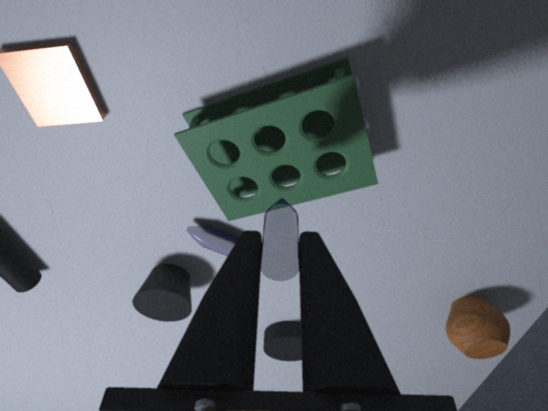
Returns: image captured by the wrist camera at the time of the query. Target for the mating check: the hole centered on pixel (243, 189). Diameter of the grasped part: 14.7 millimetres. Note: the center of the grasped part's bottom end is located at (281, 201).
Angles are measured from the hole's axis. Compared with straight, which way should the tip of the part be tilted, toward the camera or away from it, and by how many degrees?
Toward the camera, 10°
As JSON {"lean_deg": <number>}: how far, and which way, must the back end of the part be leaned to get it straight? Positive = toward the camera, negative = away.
{"lean_deg": -10}
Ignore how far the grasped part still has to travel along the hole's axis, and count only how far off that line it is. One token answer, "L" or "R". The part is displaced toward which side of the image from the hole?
R
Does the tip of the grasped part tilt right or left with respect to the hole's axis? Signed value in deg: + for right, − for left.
1
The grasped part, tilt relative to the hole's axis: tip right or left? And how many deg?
1° right
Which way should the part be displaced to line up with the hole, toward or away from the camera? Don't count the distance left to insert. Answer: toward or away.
away
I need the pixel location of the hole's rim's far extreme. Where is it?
(243, 199)
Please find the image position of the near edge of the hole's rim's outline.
(244, 178)
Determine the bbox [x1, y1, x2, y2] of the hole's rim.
[229, 177, 258, 199]
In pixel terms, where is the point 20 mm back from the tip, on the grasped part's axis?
(281, 227)
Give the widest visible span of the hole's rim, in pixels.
28
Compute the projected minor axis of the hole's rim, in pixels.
21
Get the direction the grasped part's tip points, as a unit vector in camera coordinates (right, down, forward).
[0.04, -0.55, 0.84]
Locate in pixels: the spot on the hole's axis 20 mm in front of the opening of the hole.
(240, 214)
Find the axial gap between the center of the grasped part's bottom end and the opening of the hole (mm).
28.0
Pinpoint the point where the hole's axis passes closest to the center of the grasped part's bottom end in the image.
(238, 226)
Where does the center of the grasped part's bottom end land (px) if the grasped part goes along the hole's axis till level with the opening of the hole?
(282, 164)
